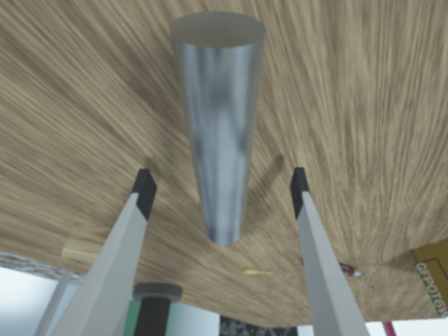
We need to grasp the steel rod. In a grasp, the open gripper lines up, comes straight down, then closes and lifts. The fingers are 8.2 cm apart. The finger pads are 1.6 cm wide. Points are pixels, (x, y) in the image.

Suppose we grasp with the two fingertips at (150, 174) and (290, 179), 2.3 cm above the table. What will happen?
It slips out of the fingers as they lift.
